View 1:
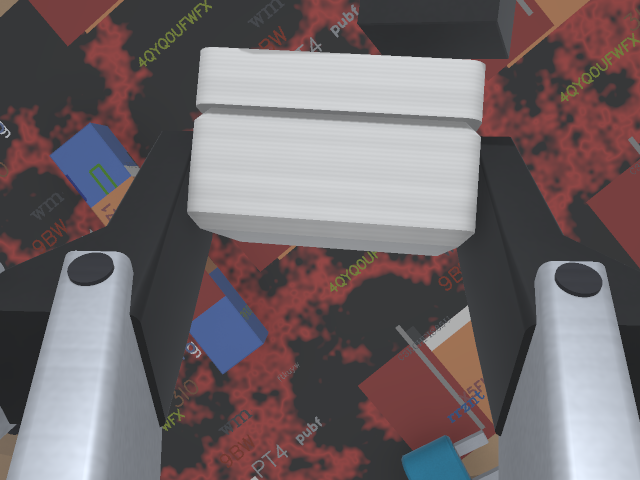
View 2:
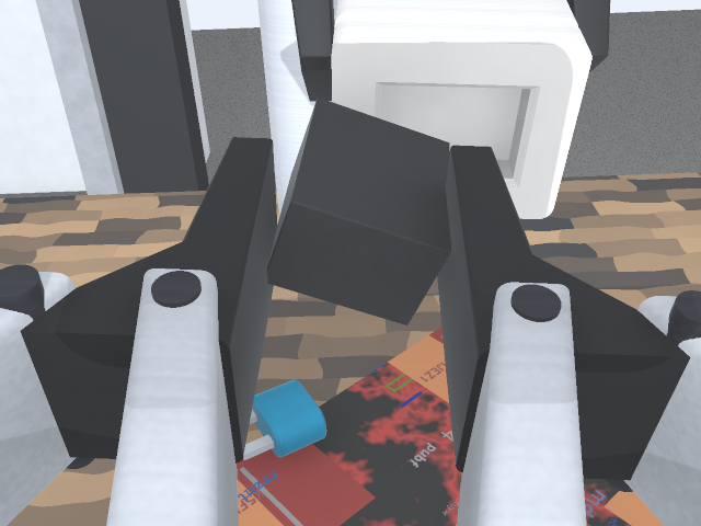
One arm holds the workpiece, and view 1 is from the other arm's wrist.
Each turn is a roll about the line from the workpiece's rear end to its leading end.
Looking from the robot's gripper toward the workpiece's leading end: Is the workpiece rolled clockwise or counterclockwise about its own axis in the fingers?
Clockwise
